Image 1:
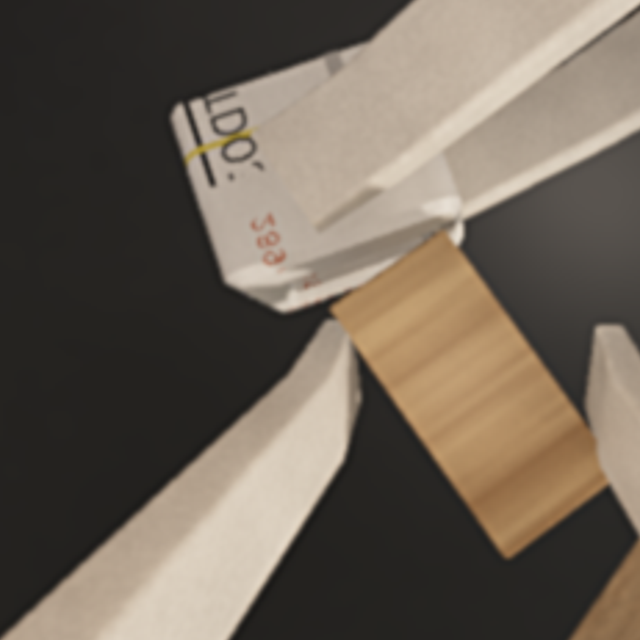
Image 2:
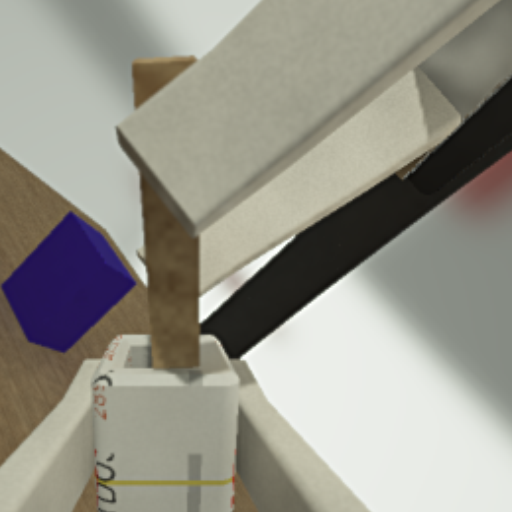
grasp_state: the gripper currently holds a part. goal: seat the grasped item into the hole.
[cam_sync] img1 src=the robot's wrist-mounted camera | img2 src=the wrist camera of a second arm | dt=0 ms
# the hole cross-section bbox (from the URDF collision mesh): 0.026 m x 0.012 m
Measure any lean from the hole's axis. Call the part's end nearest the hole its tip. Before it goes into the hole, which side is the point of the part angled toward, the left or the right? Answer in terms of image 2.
It's angled toward the right.
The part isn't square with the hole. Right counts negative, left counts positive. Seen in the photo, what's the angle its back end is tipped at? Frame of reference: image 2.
2.7°
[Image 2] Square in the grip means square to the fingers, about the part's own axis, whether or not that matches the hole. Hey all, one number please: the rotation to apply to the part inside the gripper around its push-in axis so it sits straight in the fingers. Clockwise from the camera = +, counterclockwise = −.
-1.9°
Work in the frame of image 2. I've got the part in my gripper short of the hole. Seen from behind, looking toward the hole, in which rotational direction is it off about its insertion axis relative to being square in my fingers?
Clockwise
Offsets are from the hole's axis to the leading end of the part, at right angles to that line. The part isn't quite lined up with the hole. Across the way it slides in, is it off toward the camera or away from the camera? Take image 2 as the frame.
toward
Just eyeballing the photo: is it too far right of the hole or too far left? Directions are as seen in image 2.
It's too far right.
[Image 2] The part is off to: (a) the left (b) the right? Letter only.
b
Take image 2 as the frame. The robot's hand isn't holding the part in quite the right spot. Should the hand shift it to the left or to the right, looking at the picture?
It should shift it to the left.
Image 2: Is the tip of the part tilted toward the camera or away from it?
away
